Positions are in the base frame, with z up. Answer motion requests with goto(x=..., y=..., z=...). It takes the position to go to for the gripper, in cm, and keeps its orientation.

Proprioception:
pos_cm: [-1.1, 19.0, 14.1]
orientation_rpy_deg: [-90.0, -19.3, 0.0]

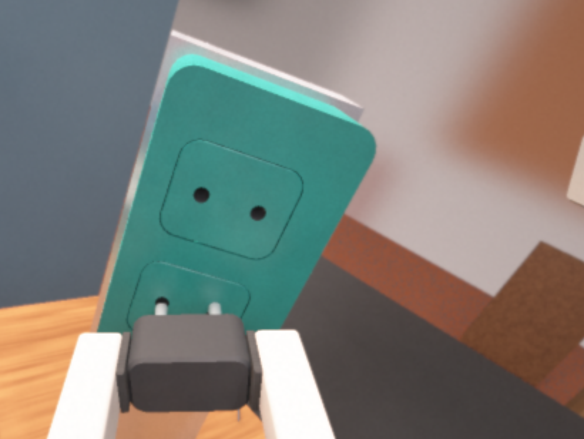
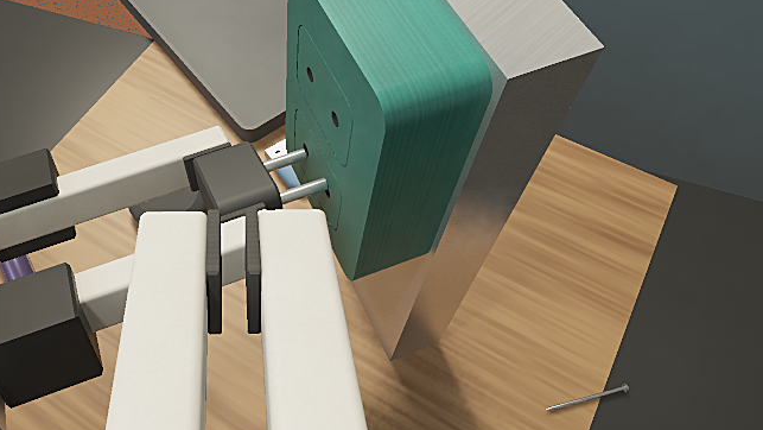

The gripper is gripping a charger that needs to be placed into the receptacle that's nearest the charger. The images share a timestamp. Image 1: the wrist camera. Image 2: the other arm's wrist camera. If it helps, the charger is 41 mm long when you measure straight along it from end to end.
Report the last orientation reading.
[-90.0, -19.3, 0.0]
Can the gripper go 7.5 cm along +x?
goto(x=6.4, y=19.0, z=14.1)
